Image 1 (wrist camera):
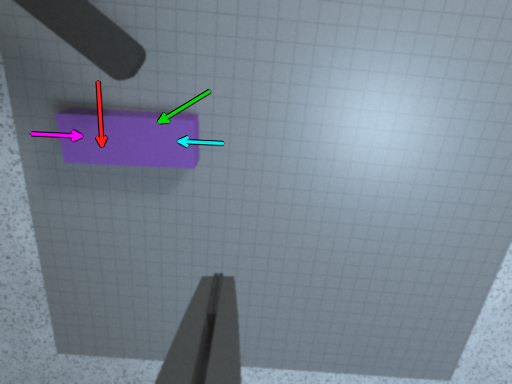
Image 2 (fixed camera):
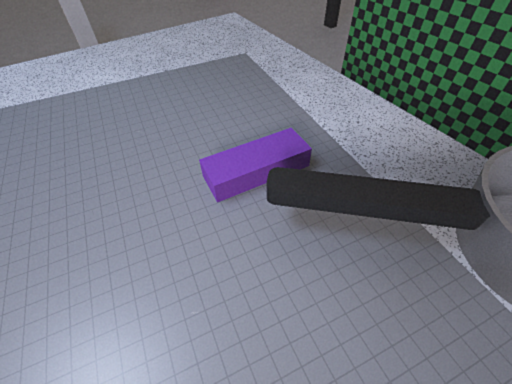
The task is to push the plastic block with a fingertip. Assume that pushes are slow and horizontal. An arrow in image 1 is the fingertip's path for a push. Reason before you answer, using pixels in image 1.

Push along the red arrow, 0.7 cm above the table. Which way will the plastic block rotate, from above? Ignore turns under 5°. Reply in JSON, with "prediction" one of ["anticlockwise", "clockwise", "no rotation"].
Center of mass: (132, 138)
Path: (98, 82) to (101, 145)
Looking along the push, its line passes 2.3 cm right of the center of mass.
Pushing on the right turns it counterclockwise.
Answer: {"prediction": "anticlockwise"}
